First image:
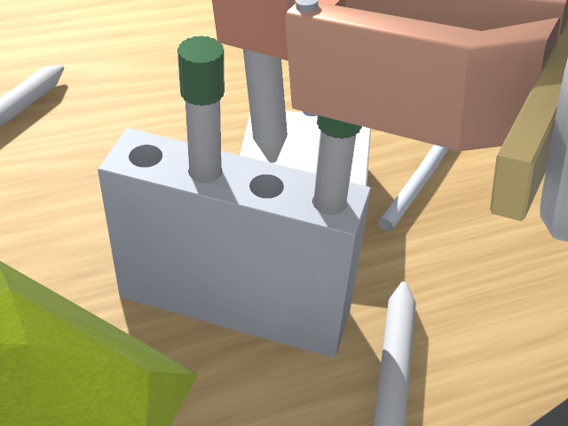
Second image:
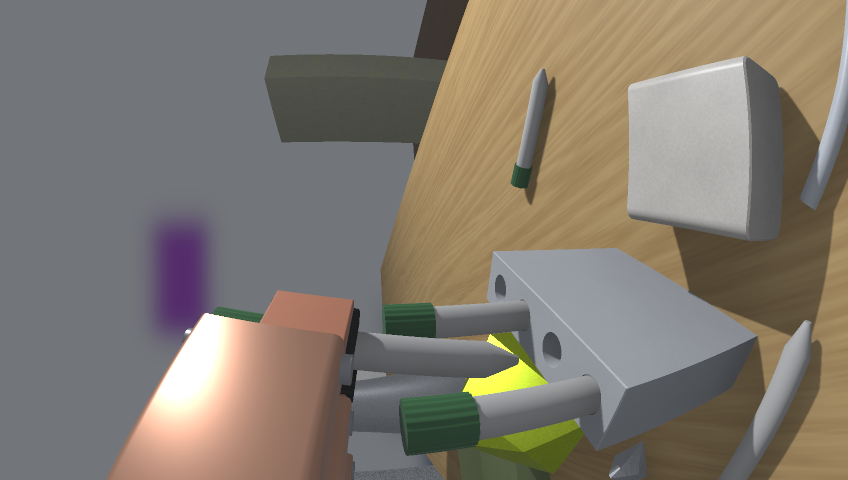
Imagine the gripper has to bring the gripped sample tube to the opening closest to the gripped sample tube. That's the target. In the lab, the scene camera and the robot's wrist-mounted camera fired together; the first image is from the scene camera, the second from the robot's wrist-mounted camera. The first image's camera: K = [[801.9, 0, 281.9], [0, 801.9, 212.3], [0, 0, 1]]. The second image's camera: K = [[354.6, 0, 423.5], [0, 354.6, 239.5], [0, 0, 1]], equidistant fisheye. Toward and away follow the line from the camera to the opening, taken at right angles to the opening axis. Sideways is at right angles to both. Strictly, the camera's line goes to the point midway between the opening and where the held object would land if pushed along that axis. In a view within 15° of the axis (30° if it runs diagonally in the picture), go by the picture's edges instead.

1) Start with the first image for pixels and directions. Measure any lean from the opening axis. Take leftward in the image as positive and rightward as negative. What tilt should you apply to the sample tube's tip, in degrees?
7°
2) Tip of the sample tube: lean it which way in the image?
Left
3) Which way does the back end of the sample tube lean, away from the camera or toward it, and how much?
Away from the camera, 6 degrees.
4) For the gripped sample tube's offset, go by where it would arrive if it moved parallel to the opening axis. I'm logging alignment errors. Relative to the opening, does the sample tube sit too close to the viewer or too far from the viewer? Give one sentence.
It sits too close to the viewer.
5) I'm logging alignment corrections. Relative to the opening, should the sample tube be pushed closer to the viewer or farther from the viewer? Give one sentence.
It should be pushed farther from the viewer.
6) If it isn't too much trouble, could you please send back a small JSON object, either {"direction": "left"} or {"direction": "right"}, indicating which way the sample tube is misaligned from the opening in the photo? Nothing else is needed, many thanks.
{"direction": "right"}
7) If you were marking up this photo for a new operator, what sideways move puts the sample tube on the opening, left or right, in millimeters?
Left, 1.4 mm
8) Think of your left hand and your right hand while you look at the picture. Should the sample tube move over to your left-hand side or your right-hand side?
It should move over to the left-hand side.
